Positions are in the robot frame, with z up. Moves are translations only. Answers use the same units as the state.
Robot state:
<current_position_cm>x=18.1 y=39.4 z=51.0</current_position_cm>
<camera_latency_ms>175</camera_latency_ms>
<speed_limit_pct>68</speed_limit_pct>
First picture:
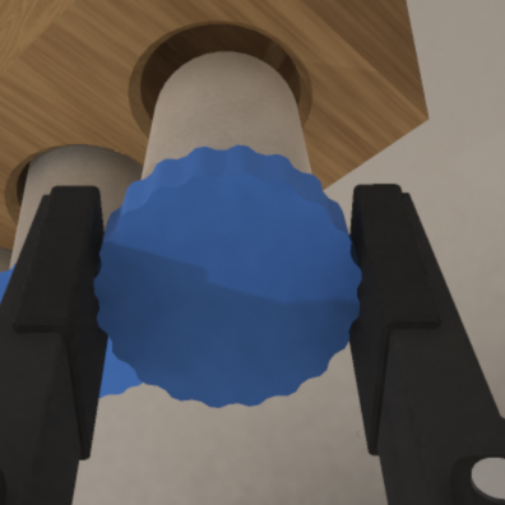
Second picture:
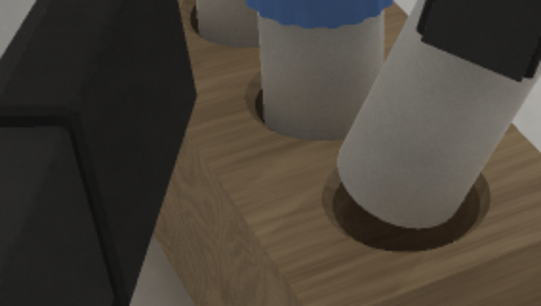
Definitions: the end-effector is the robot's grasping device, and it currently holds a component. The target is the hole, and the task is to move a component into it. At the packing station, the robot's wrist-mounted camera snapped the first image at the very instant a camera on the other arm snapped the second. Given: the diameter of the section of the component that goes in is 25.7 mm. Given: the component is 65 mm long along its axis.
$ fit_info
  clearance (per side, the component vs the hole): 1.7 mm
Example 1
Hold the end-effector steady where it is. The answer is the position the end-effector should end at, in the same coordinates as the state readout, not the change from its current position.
x=18.1 y=39.4 z=51.0
